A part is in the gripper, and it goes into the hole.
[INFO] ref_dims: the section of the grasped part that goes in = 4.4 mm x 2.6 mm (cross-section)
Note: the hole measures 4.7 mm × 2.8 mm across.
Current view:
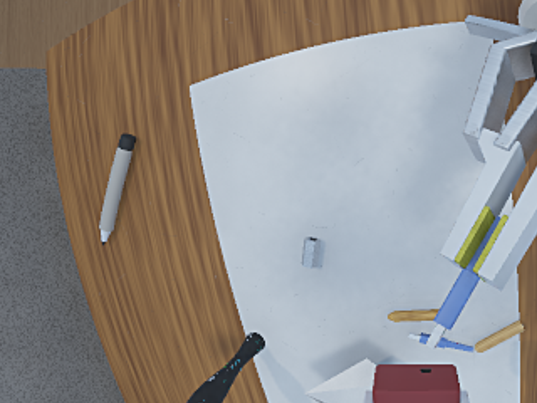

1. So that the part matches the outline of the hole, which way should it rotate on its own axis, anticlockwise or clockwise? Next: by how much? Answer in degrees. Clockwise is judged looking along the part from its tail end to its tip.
Hard to tell from this view: probably between 9.0° clockwise and 63.0° anticlockwise. I'd look again from closer, or from another side.
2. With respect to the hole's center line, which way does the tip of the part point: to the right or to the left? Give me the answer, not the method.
Left
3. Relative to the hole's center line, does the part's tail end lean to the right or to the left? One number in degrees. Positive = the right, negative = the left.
28.5
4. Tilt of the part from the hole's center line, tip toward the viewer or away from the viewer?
Toward
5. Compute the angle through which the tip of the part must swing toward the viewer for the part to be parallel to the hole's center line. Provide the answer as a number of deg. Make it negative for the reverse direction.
-18.5
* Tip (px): [429, 346]
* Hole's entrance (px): [426, 370]
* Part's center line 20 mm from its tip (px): [454, 304]
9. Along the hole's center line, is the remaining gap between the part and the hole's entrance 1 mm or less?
No
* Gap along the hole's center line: 0.0117 m
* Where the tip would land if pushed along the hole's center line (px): [429, 371]
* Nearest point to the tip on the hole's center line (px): [426, 346]
